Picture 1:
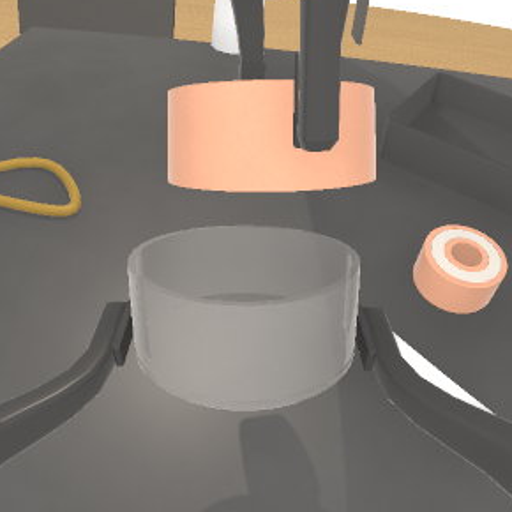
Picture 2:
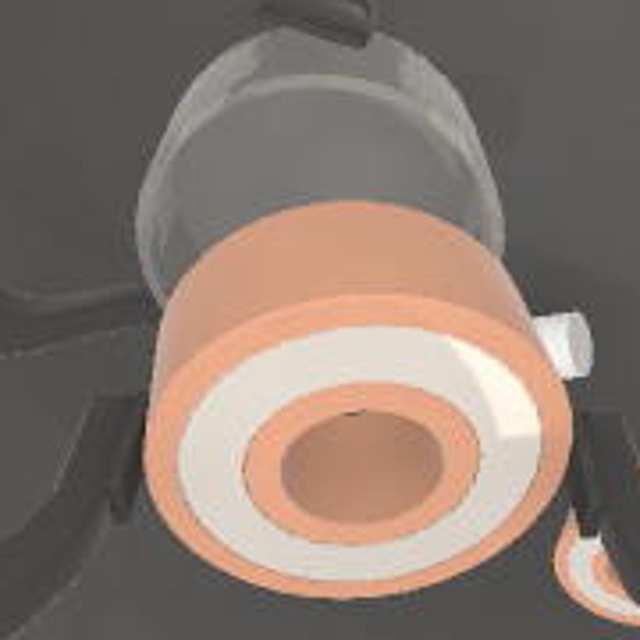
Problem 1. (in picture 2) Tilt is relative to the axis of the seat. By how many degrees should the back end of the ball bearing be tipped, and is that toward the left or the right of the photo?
5°, toward the left.
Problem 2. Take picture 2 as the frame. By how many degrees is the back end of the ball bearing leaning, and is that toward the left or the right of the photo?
5°, toward the right.
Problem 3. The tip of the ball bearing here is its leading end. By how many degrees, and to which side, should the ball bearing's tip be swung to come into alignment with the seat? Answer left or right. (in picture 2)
5 degrees, right
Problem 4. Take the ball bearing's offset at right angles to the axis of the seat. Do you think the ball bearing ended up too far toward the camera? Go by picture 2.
No
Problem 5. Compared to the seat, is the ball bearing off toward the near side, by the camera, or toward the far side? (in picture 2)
Toward the far side, 7.2 mm.
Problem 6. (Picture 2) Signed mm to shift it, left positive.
3.5 mm
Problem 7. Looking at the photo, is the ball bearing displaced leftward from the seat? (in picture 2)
No
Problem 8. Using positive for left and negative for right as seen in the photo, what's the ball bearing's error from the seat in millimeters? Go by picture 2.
-3.5 mm
